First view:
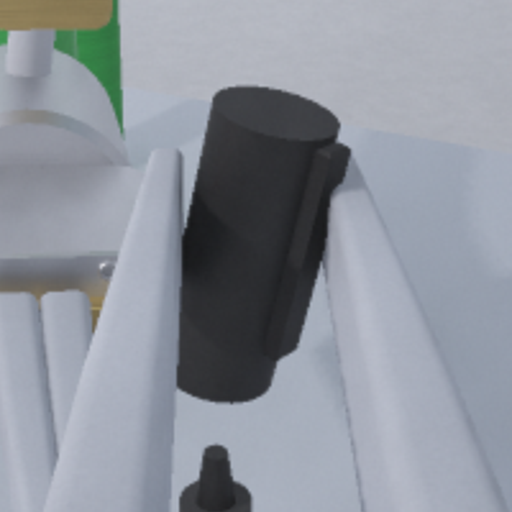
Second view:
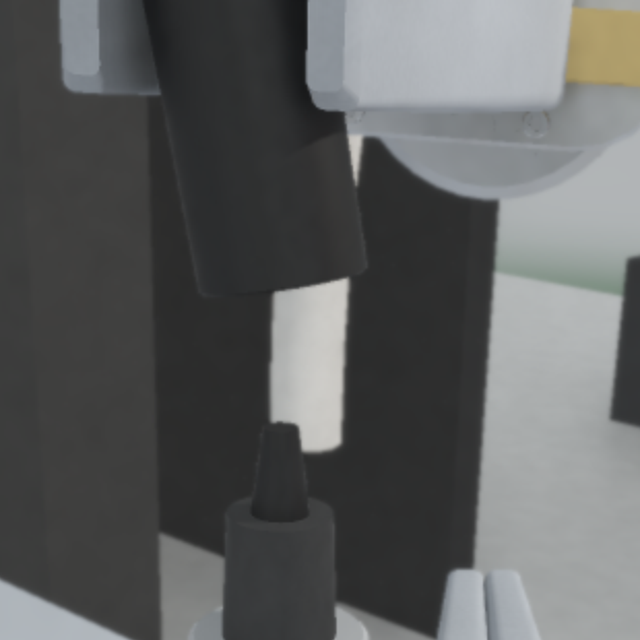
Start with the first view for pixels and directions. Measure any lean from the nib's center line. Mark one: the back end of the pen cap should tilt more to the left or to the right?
left
